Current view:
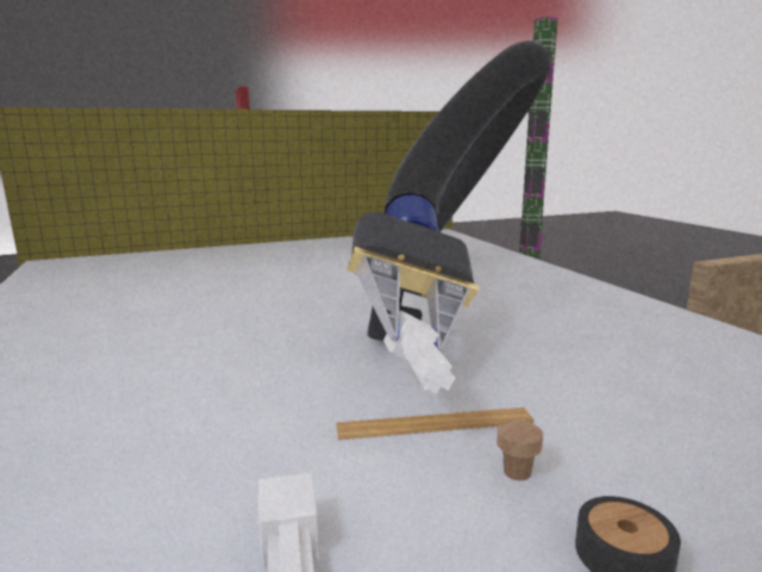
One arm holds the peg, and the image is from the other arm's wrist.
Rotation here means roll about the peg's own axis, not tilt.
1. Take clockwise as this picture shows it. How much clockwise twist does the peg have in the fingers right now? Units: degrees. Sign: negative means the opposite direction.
10
